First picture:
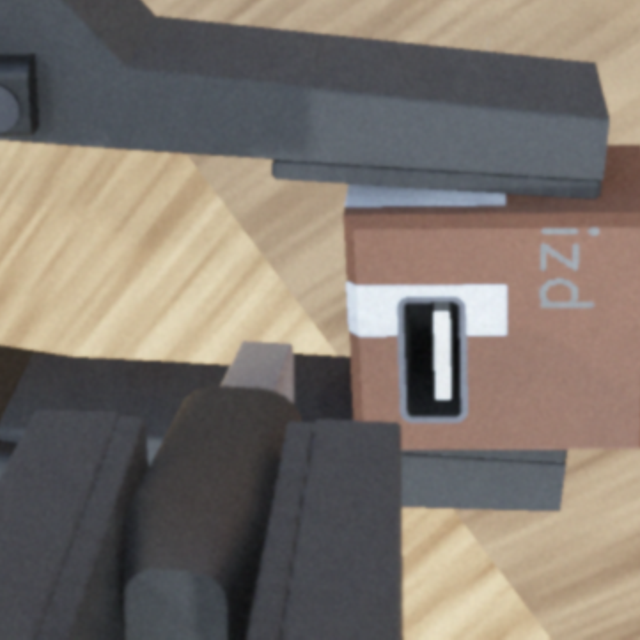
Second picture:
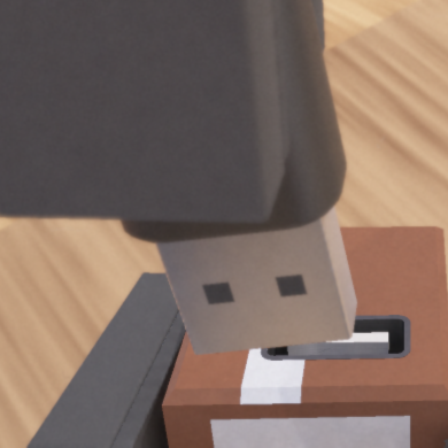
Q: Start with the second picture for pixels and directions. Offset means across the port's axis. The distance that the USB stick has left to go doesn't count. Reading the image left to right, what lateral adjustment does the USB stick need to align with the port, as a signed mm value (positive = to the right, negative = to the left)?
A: +5 mm
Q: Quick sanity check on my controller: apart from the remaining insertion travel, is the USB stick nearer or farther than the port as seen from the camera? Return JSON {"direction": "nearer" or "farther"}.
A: {"direction": "nearer"}
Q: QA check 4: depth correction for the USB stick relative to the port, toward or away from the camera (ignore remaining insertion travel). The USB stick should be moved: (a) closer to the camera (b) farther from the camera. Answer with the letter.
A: b
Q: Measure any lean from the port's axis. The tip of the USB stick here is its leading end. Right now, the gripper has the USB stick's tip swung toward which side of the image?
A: Right
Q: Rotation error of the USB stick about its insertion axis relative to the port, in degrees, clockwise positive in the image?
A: +3
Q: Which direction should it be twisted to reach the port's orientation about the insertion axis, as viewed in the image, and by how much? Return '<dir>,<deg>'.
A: counterclockwise,3
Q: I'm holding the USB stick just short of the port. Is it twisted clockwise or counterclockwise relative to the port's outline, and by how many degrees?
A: Clockwise, 3 degrees.
